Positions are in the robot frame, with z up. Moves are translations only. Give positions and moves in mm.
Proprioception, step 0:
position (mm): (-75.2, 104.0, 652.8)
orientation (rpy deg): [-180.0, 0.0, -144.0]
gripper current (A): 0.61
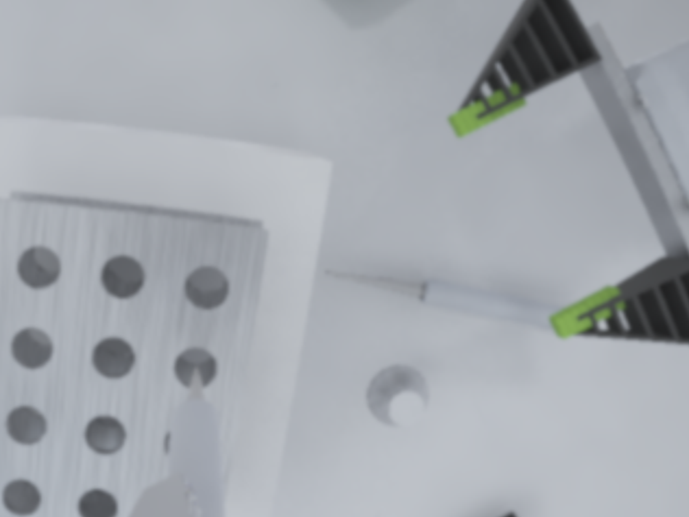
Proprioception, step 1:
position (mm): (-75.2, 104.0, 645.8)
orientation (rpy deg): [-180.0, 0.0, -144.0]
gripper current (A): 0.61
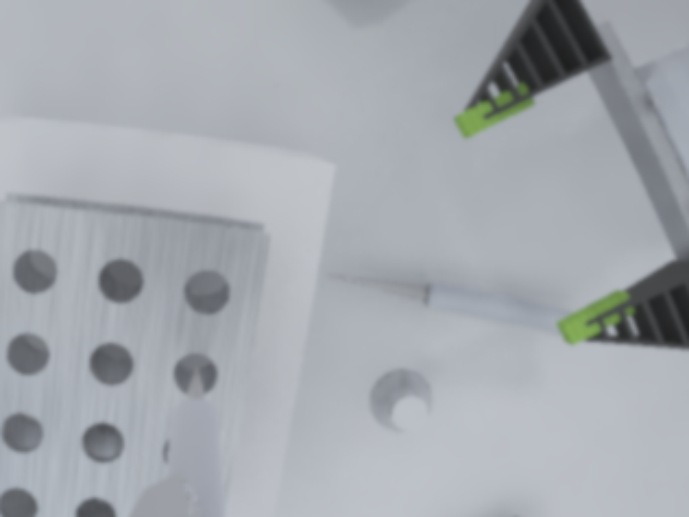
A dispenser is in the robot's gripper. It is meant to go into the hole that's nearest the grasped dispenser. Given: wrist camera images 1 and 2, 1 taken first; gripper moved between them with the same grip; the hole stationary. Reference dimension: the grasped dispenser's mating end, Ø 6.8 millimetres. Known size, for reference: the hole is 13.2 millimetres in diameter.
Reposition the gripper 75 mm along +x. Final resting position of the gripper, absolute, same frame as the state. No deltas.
(-0.2, 104.0, 645.8)
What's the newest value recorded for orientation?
[-180.0, 0.0, -144.0]
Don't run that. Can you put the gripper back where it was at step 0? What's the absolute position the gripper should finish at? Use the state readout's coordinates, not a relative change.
(-75.2, 104.0, 652.8)
